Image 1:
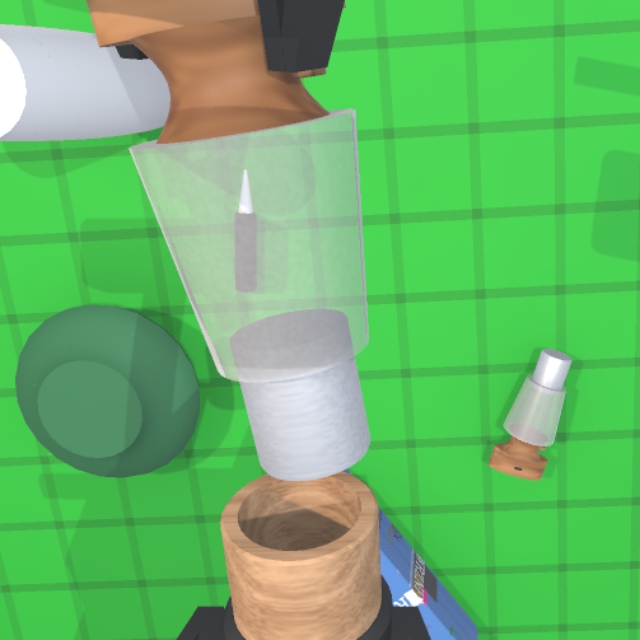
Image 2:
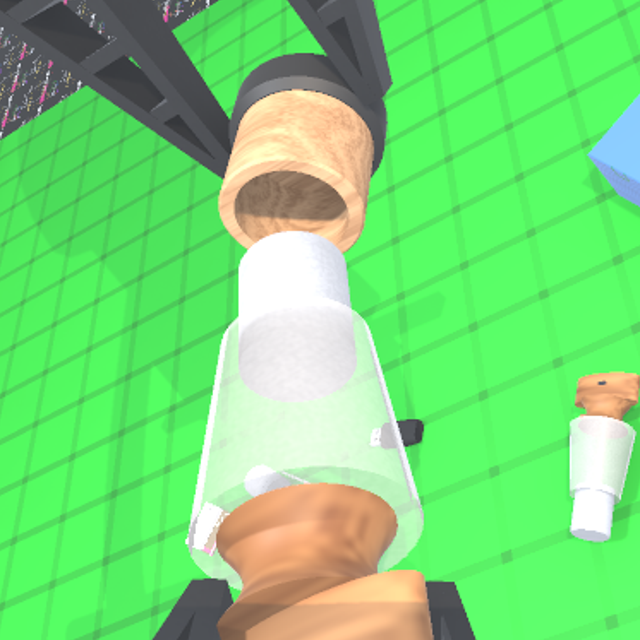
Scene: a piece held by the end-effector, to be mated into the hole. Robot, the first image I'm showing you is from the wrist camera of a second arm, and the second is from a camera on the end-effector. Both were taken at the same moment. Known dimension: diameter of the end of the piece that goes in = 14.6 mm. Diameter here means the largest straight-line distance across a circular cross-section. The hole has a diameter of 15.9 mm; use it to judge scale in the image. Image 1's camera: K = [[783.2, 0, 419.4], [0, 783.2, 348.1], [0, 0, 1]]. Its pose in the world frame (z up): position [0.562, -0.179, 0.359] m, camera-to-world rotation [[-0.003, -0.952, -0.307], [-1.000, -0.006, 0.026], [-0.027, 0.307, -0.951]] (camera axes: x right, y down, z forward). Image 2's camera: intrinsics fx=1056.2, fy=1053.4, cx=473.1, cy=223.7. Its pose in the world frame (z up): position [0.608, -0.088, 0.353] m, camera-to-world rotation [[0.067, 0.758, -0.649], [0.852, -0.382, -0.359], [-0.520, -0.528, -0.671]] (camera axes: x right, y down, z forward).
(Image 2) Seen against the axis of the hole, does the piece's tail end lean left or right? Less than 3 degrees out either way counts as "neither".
Right

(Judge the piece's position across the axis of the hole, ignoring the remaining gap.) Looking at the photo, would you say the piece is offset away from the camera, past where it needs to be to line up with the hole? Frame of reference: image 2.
Yes

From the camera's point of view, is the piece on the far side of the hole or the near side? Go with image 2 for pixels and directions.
The far side

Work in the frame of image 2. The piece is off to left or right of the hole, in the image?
Right

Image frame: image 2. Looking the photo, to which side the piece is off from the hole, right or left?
Right
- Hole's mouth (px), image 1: (300, 509)
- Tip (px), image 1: (316, 453)
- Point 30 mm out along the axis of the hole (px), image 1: (280, 294)
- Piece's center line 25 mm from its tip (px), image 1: (275, 269)
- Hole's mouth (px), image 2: (291, 214)
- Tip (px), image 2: (292, 268)
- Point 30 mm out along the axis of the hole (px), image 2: (256, 385)
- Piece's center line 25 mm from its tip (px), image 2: (301, 413)
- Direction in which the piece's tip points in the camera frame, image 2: [-0.16, -0.67, 0.73]
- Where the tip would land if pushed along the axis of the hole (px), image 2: (298, 238)
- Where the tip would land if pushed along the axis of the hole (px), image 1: (319, 491)

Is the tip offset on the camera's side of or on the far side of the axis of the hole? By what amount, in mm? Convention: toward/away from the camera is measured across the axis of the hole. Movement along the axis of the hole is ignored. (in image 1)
4 mm to the far side

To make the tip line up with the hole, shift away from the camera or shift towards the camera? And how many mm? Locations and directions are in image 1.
4 mm towards
